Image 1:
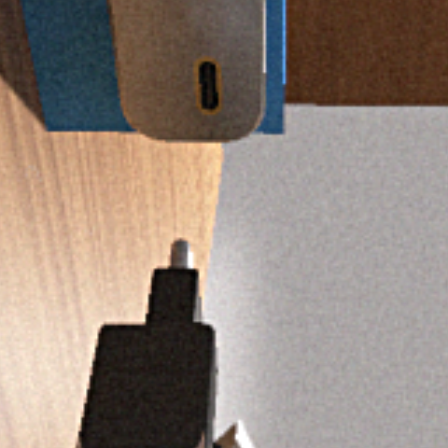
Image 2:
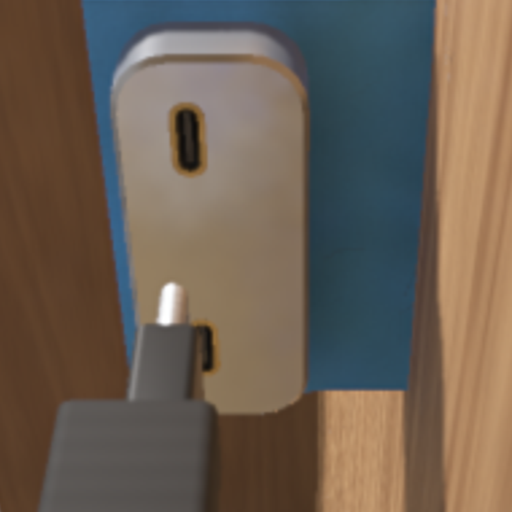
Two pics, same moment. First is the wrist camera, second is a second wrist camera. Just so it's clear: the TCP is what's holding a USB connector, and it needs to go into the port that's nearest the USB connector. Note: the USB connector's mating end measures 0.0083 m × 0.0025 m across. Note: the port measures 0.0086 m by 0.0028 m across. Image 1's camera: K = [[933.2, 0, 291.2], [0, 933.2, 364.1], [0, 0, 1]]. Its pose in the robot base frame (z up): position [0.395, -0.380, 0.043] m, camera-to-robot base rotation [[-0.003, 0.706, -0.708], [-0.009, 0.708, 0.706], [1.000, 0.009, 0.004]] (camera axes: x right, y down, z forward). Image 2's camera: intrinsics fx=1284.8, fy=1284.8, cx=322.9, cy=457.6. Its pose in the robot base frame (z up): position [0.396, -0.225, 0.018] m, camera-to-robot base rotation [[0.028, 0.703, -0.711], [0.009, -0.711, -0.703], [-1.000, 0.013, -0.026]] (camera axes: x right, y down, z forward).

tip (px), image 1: [182, 262]
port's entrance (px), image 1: [208, 86]
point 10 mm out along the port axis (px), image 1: [204, 119]
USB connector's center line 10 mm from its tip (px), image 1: [177, 313]
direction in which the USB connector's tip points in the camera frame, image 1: [-0.01, -0.70, 0.71]
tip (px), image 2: [176, 317]
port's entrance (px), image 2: [188, 140]
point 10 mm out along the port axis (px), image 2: [184, 186]
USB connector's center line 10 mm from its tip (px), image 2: [169, 387]
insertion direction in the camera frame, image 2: [-0.03, -0.70, 0.71]
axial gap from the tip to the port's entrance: 39.4 mm
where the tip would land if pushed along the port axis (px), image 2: [194, 109]
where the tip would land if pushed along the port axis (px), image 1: [203, 110]
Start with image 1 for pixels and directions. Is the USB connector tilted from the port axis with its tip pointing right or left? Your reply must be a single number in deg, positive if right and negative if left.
-1
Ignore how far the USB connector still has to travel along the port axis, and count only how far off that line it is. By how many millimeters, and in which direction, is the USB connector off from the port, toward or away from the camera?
4.3 mm away from the camera
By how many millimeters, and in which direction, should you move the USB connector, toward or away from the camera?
4.3 mm toward the camera
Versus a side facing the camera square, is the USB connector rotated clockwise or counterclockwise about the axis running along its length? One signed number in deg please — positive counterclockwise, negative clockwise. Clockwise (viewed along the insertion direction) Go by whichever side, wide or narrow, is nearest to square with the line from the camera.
+9
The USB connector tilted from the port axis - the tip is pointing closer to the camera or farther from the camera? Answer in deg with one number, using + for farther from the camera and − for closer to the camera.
0
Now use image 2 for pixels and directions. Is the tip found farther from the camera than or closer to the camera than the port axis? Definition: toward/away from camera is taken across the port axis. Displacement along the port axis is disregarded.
closer
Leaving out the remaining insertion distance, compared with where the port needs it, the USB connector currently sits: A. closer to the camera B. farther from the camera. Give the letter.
A
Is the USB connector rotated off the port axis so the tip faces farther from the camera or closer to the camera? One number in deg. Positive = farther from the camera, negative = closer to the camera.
0
